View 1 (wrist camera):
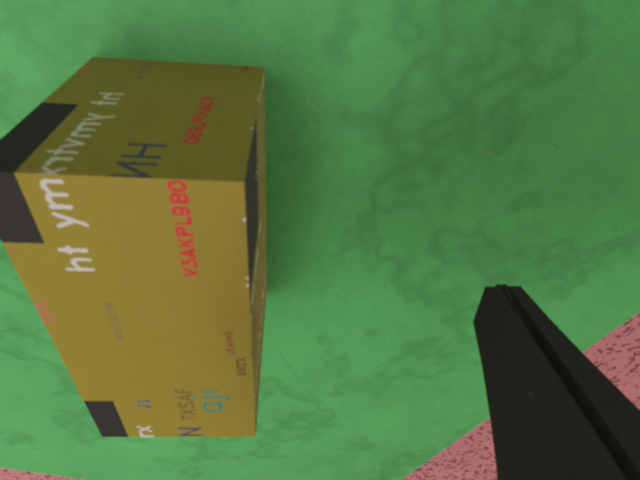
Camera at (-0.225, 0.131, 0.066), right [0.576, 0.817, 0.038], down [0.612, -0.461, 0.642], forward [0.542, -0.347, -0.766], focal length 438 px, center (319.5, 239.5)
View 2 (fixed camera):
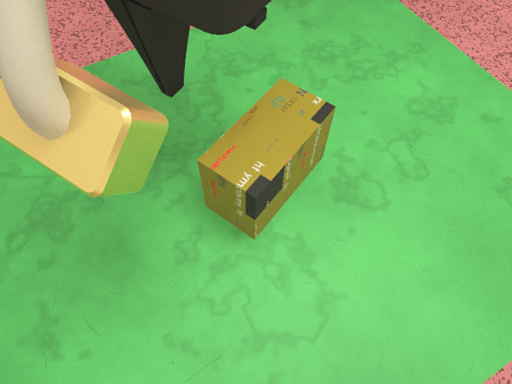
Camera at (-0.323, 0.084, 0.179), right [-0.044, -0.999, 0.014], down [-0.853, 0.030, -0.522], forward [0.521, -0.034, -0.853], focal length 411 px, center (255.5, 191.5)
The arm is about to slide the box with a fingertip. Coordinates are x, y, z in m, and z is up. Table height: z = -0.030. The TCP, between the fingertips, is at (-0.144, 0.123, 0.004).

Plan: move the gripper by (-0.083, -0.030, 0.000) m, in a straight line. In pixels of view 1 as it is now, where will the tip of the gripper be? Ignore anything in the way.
(64, 65)

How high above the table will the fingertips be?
0.034 m

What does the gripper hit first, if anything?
The box

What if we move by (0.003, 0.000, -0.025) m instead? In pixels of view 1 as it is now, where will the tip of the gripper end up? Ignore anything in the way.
(465, 235)
